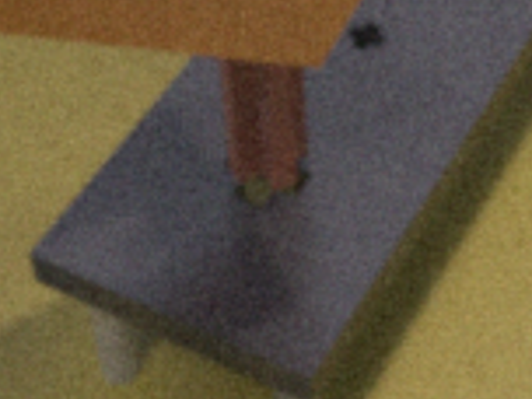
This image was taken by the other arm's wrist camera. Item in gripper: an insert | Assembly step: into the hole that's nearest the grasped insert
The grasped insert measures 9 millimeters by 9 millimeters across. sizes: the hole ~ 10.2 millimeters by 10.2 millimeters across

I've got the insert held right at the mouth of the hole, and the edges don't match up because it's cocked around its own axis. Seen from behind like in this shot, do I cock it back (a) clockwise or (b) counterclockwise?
b
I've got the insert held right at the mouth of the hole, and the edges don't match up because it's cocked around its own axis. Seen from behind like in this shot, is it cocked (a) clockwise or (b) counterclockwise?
a
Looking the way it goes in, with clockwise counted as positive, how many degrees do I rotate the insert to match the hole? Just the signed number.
-34
